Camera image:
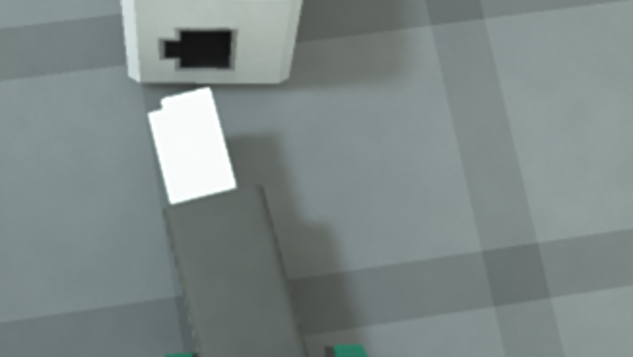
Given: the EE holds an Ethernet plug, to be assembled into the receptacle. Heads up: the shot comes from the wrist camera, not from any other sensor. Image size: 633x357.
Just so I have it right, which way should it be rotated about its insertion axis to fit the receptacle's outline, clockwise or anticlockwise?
Clockwise
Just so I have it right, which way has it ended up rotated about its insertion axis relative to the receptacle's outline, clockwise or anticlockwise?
Anticlockwise
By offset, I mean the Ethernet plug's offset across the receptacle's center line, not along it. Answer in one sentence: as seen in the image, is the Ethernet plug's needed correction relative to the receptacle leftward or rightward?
Its needed correction is rightward.
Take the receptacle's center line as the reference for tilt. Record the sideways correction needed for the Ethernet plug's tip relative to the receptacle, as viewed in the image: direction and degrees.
Right, 13.3°
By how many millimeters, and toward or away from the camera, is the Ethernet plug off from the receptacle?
2 mm away from the camera.
